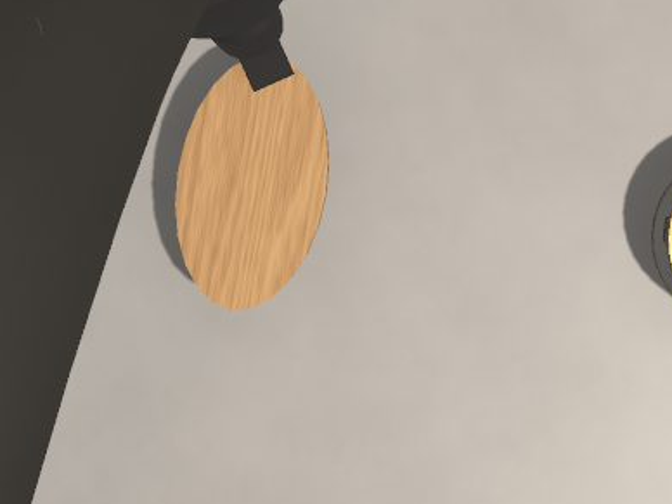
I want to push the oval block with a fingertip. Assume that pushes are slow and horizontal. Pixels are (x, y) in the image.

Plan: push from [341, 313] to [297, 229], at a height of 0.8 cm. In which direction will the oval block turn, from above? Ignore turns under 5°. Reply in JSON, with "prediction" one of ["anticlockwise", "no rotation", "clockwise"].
{"prediction": "no rotation"}
